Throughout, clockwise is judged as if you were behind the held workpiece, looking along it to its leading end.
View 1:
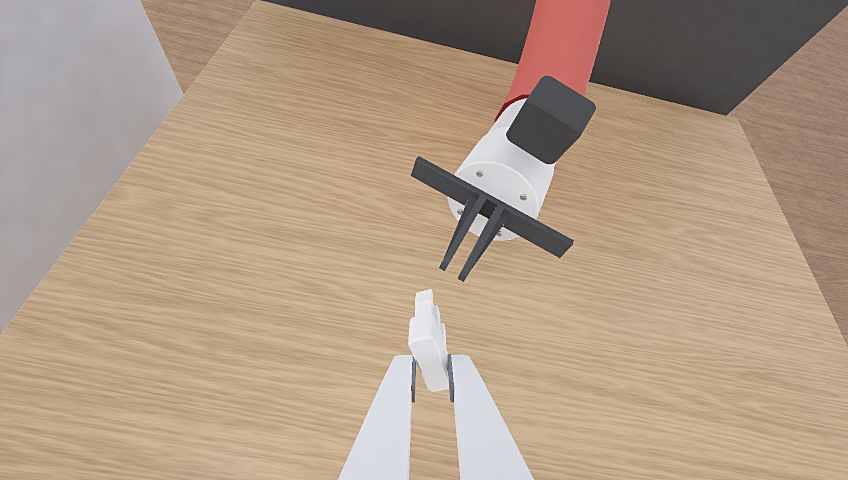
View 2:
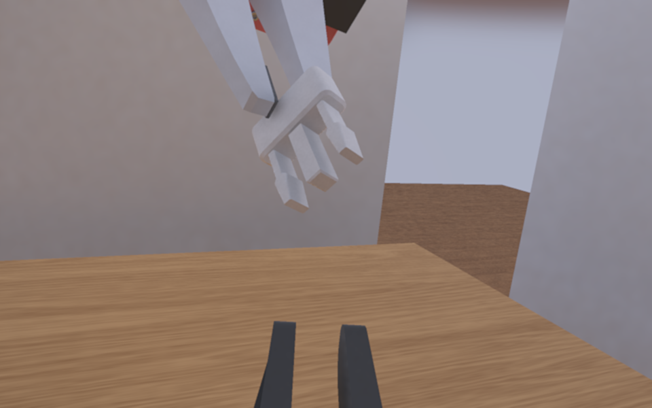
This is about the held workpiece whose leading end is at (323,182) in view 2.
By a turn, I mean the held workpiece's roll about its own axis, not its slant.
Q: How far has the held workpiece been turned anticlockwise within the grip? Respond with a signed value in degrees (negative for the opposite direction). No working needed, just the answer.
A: +17
